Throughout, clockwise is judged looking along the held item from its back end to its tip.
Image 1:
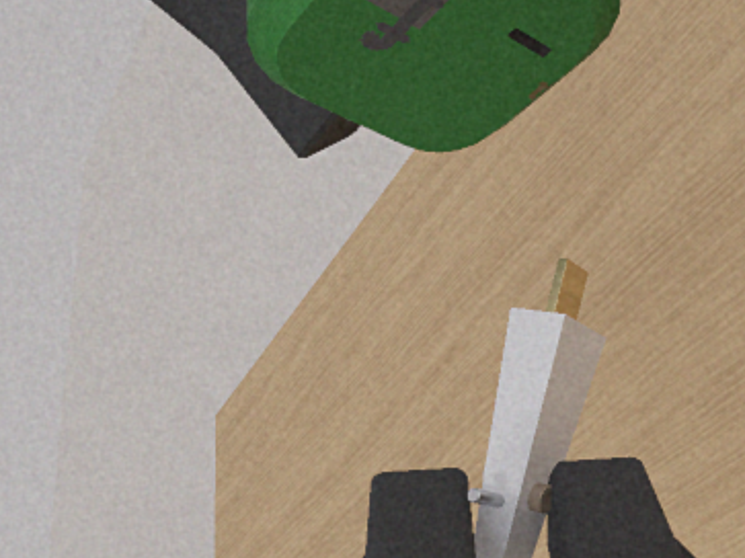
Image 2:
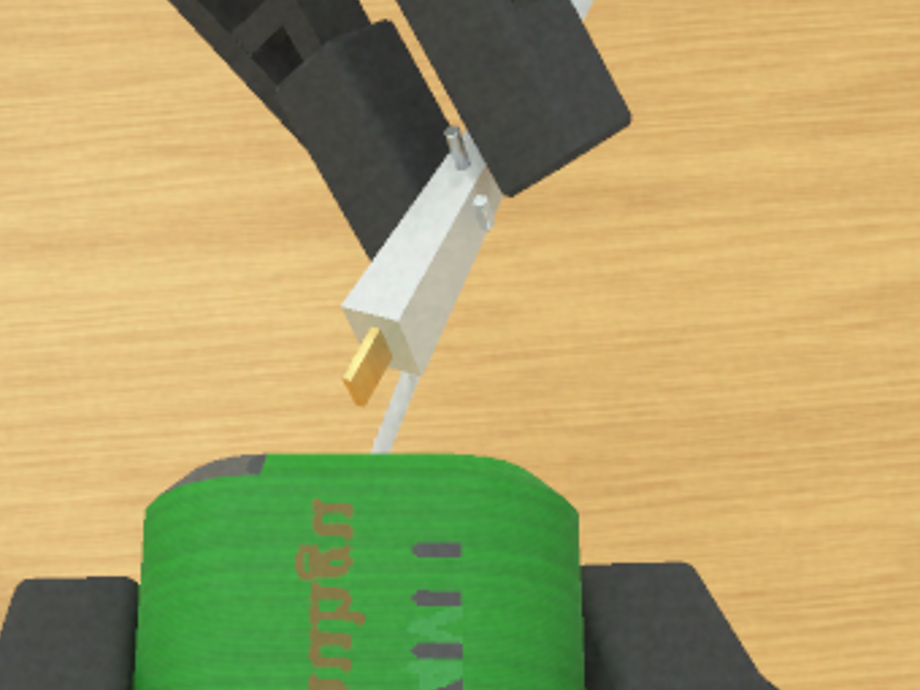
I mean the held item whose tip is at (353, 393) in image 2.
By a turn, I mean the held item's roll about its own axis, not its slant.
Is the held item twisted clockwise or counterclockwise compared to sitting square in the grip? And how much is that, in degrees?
35 degrees counterclockwise
